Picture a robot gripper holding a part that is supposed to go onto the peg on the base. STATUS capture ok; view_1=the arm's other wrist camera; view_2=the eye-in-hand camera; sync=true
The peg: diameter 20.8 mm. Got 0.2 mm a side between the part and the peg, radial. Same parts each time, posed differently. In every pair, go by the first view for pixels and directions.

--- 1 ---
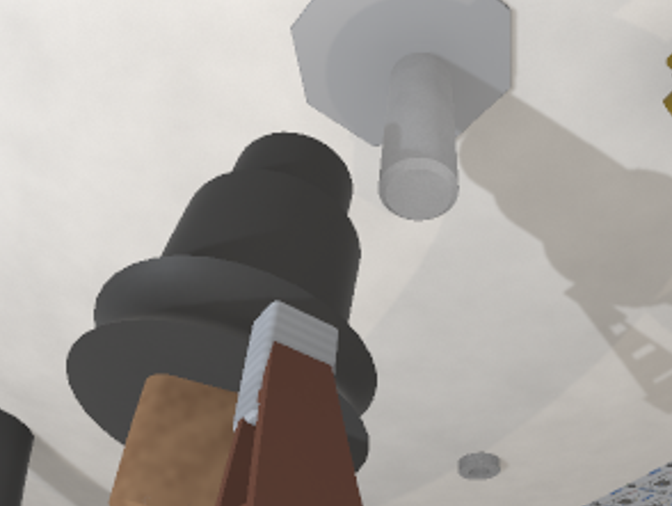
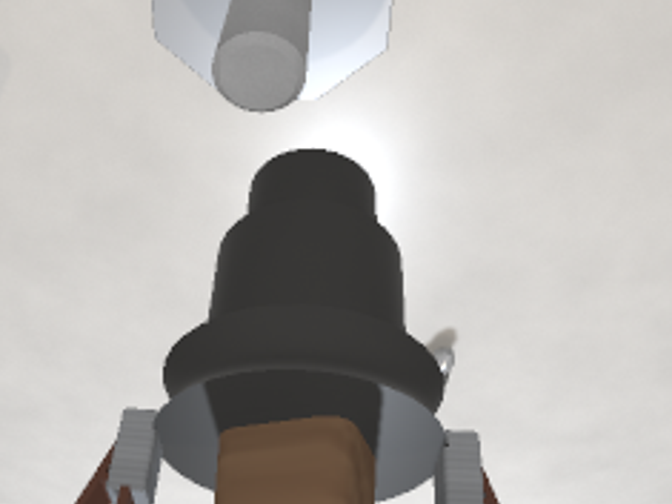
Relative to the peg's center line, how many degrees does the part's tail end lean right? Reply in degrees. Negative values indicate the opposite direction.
-4

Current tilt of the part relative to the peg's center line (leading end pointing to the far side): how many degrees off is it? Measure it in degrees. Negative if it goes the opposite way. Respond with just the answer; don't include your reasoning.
+1

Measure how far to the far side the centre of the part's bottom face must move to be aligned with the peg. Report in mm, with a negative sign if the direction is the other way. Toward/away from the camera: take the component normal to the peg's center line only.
+2.4

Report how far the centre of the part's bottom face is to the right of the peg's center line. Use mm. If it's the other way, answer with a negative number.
-31.4
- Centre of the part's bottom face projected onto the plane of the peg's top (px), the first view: (296, 171)
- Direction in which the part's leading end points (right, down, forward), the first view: [0.03, -0.73, 0.69]
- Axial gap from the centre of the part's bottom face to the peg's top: 5.1 mm

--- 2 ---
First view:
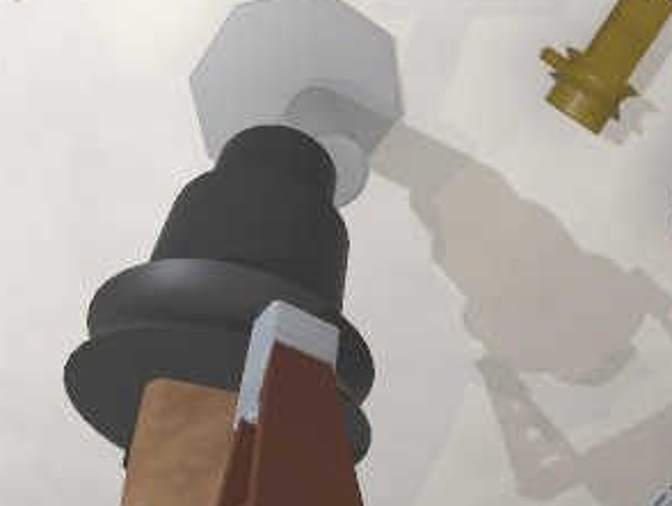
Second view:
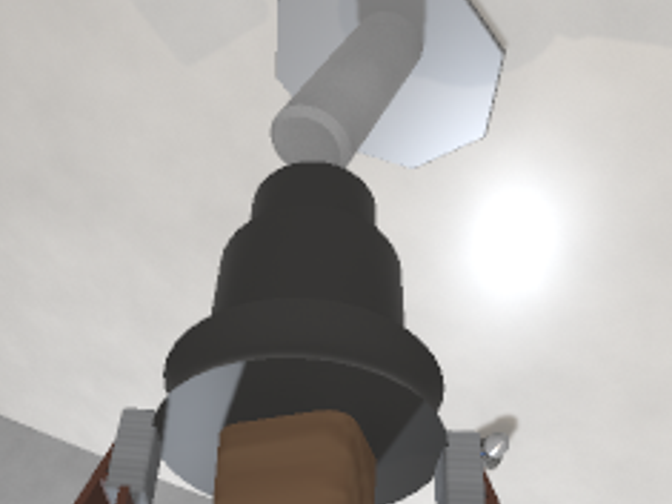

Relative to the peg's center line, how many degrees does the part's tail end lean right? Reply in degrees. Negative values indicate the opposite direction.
-13

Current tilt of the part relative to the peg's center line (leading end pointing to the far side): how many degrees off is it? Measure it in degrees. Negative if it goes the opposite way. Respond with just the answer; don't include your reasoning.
-16

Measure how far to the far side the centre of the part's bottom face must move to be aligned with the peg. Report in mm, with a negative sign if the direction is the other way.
+4.4

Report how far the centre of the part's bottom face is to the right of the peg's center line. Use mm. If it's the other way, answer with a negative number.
-13.3
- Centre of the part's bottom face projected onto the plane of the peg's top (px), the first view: (276, 167)
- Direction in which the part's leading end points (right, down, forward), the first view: [-0.03, -0.75, 0.66]
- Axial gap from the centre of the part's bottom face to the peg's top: 6.3 mm
